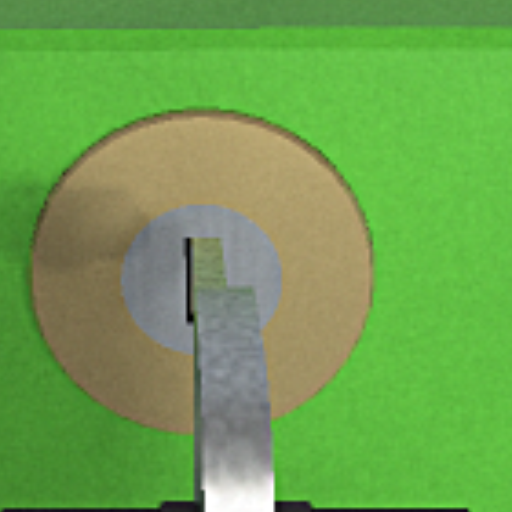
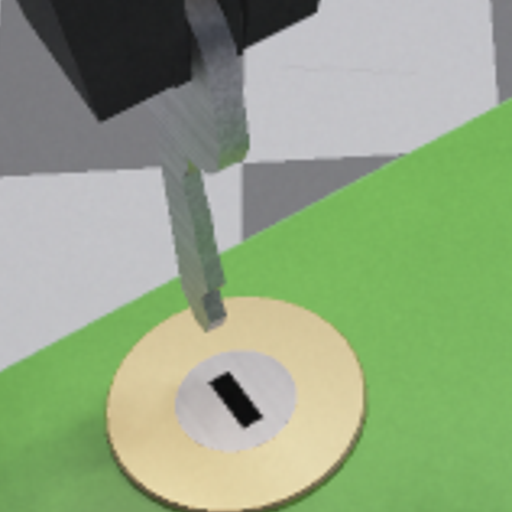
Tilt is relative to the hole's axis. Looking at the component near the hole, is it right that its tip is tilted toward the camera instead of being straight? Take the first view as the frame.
No
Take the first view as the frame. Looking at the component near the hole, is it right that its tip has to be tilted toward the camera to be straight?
Yes
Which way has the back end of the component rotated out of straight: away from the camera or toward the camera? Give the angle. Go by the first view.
Toward the camera, 2°
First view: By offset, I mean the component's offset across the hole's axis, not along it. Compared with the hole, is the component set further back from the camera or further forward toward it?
Further forward
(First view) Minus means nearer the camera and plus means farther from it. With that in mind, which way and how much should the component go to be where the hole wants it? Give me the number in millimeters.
+4 mm
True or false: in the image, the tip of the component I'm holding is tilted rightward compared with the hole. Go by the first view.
False
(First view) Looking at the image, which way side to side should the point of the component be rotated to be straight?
Right
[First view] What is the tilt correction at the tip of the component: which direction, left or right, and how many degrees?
Right, 2°
